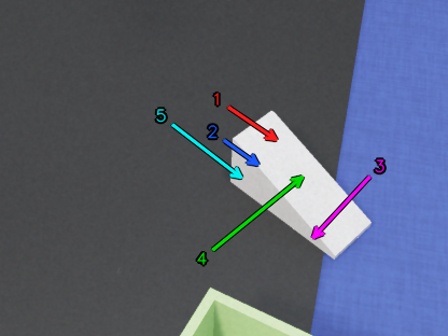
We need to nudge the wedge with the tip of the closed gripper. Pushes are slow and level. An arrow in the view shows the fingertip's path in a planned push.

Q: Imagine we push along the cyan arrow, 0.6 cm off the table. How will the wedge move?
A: It slides, and turns counterclockwise by about 10° (seen from above).

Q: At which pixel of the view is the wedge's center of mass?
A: (286, 178)

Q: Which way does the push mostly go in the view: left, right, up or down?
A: right

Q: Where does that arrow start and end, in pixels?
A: From (173, 125) to (240, 177)
